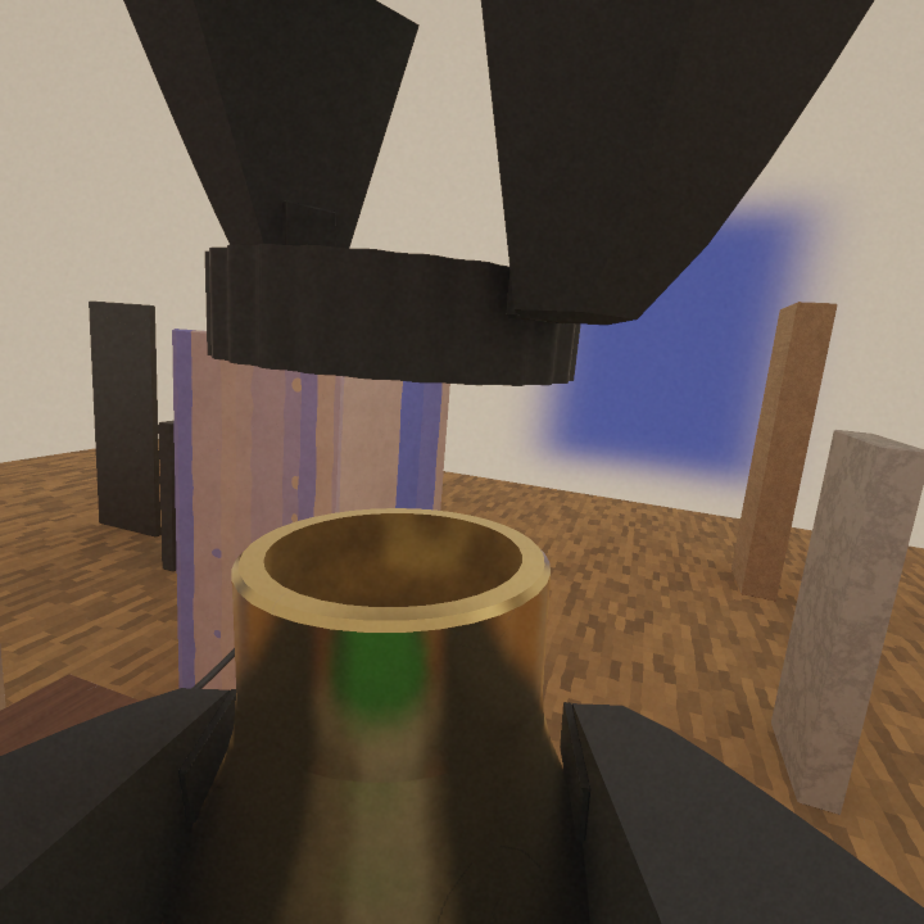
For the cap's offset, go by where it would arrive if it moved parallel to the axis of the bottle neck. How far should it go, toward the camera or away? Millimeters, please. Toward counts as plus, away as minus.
+6.0 mm
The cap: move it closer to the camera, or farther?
Closer
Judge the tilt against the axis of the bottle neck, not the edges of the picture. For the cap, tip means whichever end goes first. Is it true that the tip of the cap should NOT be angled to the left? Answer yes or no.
yes
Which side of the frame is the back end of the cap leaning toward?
Right
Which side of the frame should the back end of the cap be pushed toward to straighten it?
Left
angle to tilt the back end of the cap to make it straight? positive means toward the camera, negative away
-3°
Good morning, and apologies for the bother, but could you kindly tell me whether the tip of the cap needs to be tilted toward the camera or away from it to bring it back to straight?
Toward
